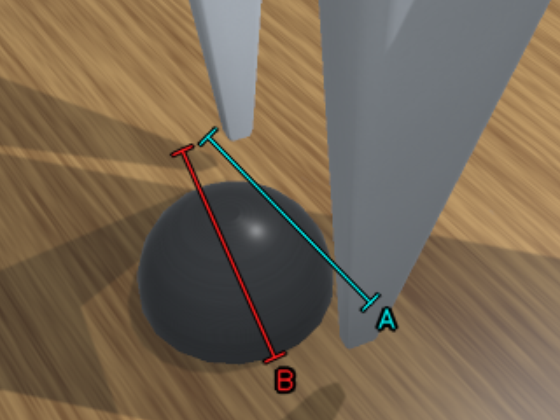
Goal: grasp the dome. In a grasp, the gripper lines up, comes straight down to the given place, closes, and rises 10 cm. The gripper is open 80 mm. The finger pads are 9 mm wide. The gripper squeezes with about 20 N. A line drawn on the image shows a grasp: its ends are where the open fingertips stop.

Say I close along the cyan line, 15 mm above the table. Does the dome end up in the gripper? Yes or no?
No
